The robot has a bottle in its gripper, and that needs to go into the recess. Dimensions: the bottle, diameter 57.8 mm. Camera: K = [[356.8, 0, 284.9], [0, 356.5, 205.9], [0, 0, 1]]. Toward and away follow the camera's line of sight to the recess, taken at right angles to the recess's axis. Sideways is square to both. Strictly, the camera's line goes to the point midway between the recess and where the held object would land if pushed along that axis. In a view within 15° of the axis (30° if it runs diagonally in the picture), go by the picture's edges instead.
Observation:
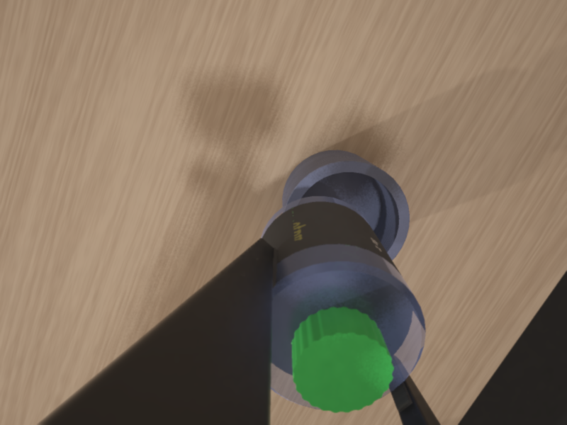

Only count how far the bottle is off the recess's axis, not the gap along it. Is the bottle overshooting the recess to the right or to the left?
left
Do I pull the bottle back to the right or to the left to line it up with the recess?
right
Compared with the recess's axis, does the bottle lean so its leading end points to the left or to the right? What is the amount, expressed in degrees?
Right, 1°
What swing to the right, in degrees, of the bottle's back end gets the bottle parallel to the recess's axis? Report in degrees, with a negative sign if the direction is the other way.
1
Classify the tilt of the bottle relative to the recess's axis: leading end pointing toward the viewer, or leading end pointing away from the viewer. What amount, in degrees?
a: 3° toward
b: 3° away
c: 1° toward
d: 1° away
a
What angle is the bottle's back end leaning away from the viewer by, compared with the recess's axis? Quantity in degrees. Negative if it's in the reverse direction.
3
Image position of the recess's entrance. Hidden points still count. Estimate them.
(346, 224)
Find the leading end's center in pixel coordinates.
(316, 249)
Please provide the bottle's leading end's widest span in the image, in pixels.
106 px
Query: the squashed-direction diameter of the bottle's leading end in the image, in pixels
96 px
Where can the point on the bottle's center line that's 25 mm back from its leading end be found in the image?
(321, 274)
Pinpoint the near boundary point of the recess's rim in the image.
(327, 176)
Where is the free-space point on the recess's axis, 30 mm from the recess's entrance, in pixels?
(357, 243)
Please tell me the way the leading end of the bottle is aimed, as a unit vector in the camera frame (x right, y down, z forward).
[-0.01, -0.32, 0.95]
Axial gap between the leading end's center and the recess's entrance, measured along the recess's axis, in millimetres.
24.7 mm
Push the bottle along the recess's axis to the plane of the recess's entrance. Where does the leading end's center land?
(312, 233)
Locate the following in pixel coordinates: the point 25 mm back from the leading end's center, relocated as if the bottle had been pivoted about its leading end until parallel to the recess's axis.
(322, 271)
